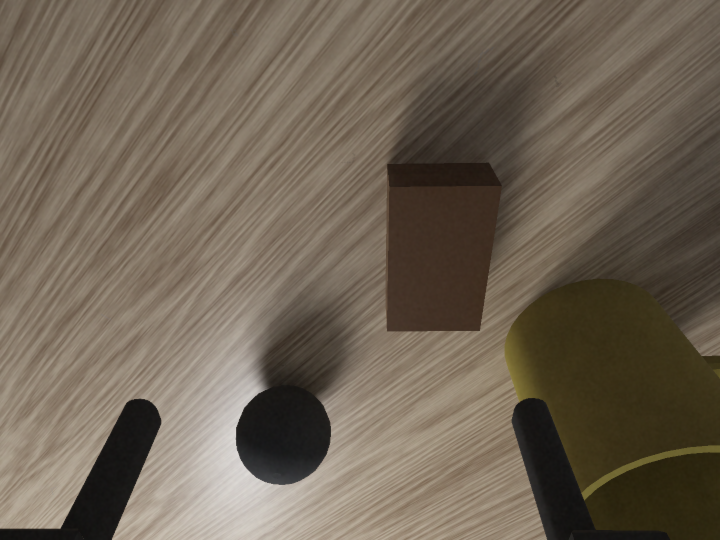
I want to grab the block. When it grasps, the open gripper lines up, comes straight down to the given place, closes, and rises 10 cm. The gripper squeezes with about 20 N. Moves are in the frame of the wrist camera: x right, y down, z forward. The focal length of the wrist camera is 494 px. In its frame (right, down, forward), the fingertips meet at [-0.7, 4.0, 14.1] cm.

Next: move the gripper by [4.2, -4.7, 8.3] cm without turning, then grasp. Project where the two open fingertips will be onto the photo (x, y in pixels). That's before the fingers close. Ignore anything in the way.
[327, 256] and [548, 254]

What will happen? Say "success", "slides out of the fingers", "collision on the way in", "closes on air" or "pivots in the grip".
success

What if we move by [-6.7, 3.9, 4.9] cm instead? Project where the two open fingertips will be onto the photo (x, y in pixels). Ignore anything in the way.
[38, 476] and [296, 476]
